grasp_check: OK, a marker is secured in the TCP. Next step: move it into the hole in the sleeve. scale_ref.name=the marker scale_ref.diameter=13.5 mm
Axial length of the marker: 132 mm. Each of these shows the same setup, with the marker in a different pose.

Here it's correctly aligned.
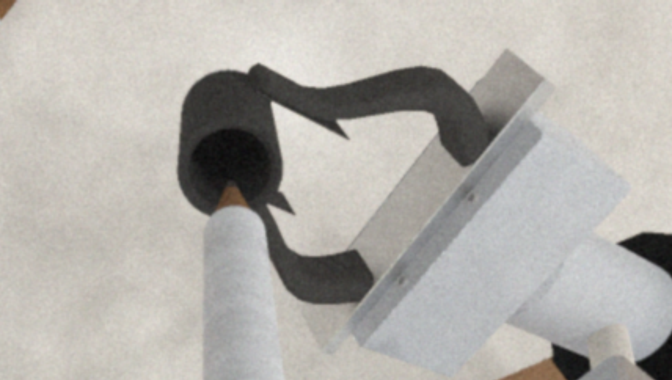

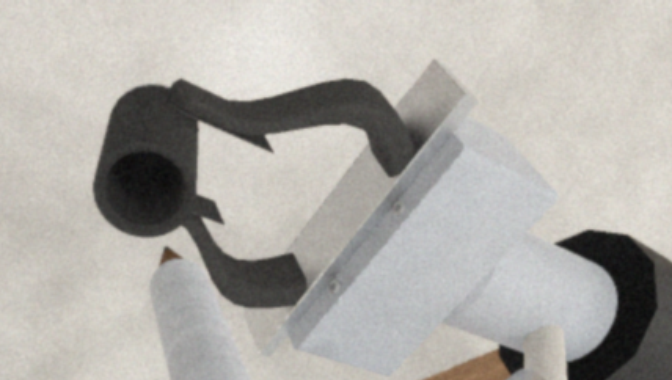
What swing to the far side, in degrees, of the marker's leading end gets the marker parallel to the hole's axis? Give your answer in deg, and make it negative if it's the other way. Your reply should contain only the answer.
-13
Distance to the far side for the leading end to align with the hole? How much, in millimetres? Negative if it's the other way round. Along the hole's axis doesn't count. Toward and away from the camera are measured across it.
-9.3
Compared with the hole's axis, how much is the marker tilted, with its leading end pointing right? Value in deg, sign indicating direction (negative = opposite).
-7

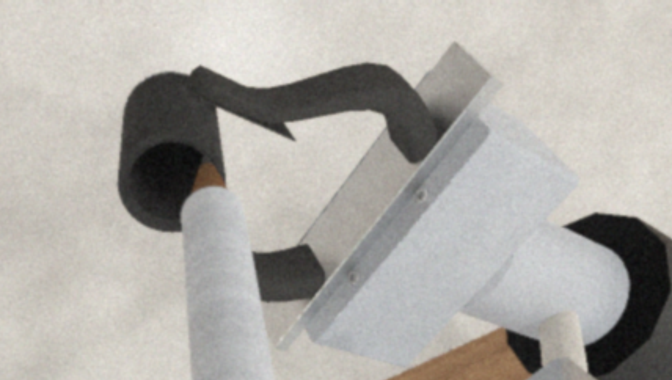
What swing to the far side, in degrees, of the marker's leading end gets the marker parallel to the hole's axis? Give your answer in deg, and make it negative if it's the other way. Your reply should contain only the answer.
0
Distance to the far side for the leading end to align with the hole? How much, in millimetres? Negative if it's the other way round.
6.9
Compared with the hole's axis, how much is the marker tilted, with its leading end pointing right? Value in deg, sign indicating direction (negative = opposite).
-1

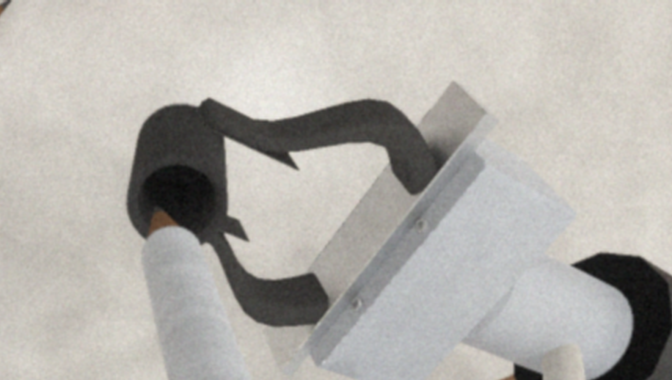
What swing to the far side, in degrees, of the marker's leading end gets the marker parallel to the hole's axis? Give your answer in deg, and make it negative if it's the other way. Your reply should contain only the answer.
-4
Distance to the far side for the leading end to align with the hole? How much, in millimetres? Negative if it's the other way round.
3.5
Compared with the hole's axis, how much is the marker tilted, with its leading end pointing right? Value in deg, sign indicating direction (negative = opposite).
-9

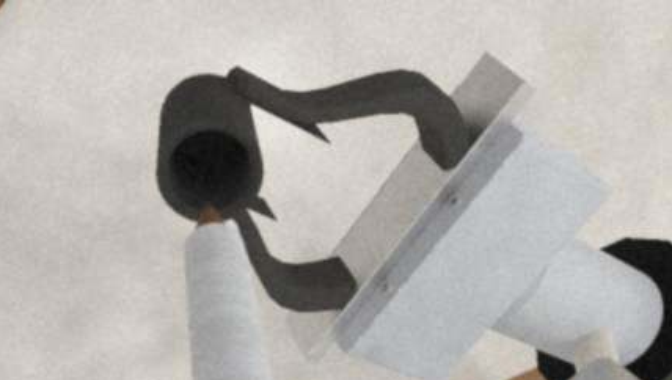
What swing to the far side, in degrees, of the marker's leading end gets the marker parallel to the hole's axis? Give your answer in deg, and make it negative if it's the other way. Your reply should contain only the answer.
-2
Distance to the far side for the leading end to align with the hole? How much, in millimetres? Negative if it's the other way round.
-6.5
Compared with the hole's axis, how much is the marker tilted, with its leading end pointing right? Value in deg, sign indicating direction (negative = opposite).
-2

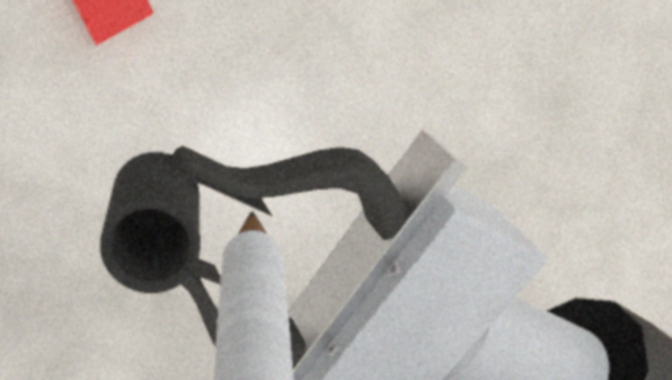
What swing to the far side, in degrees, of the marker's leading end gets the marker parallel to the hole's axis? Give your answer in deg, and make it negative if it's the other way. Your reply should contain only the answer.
-1
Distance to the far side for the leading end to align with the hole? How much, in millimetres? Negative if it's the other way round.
12.1
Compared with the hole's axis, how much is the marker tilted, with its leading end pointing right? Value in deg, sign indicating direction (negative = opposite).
3

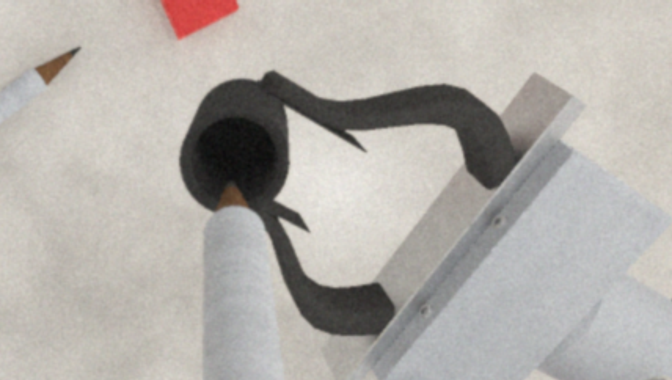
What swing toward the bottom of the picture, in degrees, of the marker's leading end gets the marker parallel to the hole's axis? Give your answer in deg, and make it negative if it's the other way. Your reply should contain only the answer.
8
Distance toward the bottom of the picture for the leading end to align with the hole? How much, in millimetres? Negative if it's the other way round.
-4.9
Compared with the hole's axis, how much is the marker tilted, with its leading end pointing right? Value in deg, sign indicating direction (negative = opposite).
-4

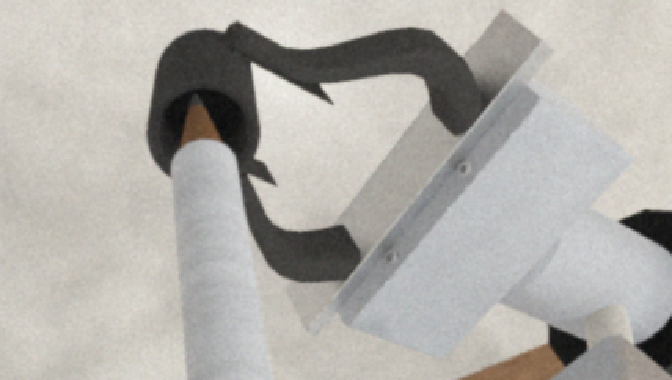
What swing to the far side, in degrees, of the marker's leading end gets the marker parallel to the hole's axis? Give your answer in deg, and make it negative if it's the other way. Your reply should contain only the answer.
11
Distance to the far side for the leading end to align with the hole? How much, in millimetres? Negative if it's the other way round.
9.5
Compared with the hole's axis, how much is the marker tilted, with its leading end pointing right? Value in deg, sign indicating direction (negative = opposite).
-4
